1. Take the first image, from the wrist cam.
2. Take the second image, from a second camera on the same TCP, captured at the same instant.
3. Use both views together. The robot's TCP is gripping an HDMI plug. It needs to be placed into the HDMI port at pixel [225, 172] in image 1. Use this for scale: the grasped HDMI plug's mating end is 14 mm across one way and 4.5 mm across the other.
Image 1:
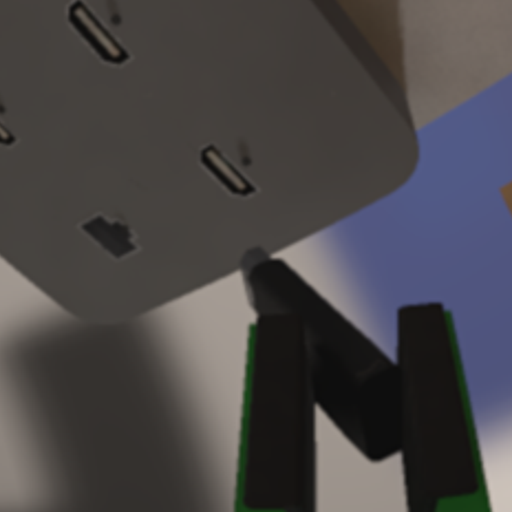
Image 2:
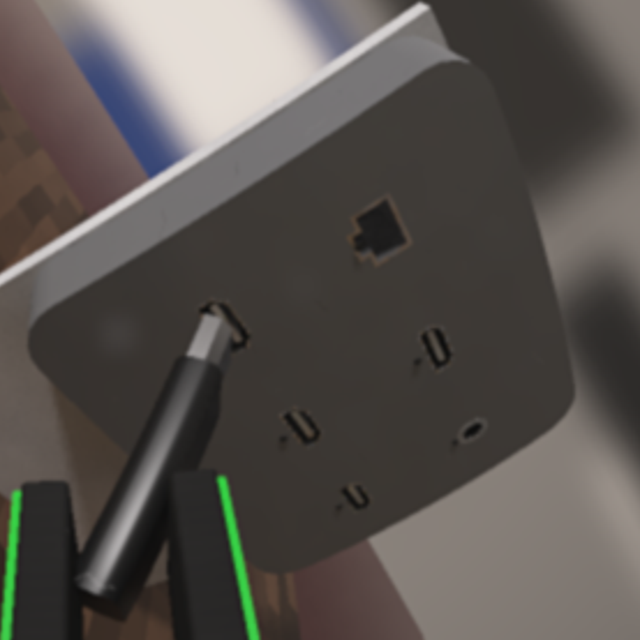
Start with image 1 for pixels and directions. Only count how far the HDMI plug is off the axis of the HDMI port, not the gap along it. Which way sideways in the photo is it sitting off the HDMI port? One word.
right

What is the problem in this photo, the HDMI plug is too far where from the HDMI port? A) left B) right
B

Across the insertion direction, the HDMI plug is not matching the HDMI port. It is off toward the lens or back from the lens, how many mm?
Back from the lens, 10.5 mm.

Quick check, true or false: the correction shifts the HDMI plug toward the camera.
True

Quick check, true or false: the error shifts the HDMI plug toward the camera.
False

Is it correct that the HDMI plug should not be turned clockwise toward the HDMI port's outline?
Yes

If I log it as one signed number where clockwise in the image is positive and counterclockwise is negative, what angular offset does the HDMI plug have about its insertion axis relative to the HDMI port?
31°

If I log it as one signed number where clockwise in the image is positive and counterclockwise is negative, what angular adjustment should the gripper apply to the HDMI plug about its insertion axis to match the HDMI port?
-31°

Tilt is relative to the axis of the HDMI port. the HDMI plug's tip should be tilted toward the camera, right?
yes

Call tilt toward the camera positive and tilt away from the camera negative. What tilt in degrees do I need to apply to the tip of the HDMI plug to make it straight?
+24°

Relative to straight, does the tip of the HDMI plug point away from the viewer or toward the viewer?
away

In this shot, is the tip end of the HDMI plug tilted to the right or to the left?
It's tilted to the left.

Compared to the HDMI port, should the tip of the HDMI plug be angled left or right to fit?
Right.

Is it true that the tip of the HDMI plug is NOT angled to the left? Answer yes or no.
no
